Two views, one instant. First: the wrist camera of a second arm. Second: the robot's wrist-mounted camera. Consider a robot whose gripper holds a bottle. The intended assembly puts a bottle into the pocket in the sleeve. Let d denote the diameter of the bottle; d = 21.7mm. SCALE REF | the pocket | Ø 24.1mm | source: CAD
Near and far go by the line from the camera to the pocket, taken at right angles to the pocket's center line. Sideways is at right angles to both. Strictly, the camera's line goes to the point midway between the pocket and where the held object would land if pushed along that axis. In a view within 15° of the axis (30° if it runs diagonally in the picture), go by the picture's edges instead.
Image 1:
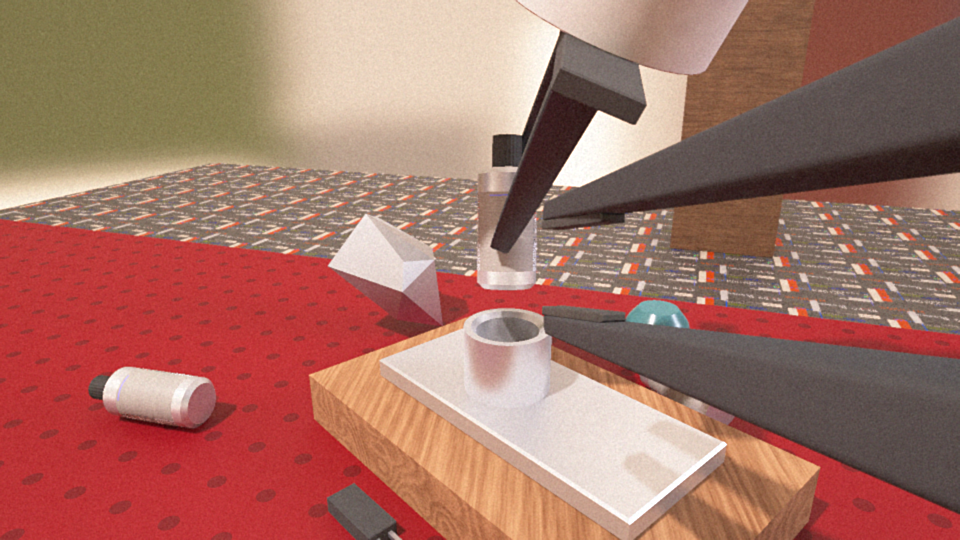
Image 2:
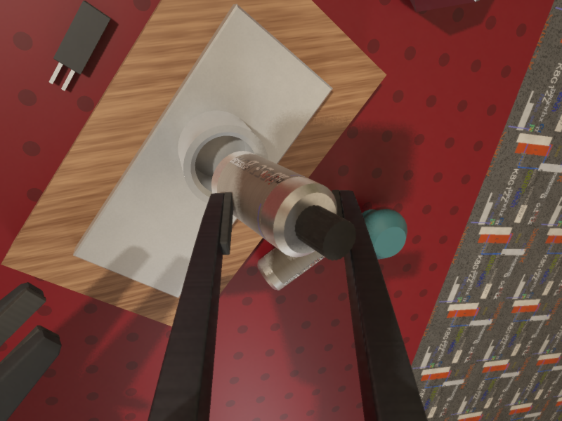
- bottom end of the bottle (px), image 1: (506, 287)
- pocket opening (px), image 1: (507, 325)
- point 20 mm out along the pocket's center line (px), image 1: (507, 276)
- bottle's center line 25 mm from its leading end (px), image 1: (506, 219)
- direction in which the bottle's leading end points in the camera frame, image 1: [0.00, 1.00, 0.06]
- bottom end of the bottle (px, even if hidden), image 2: (237, 180)
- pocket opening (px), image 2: (227, 167)
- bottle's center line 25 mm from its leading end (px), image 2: (274, 202)
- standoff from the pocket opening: 15.1 mm
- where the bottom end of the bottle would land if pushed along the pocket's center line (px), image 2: (229, 166)
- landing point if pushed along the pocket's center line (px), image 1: (506, 324)

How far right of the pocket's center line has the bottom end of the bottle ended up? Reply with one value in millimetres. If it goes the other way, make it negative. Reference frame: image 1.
-0.4

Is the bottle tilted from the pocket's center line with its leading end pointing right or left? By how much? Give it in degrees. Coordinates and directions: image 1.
0°

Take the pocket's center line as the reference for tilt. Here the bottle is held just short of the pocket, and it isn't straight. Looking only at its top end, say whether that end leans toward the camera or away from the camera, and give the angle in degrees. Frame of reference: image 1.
Away from the camera, 16°

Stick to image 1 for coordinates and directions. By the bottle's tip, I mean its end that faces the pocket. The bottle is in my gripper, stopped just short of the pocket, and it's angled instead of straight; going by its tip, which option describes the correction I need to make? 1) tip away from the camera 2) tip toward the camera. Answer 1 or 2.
1

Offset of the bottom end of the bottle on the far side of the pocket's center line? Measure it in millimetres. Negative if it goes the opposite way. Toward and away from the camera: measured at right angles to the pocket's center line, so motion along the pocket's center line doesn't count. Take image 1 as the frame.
1.0

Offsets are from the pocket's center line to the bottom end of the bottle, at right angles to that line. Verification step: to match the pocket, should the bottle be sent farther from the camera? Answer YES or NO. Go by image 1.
NO
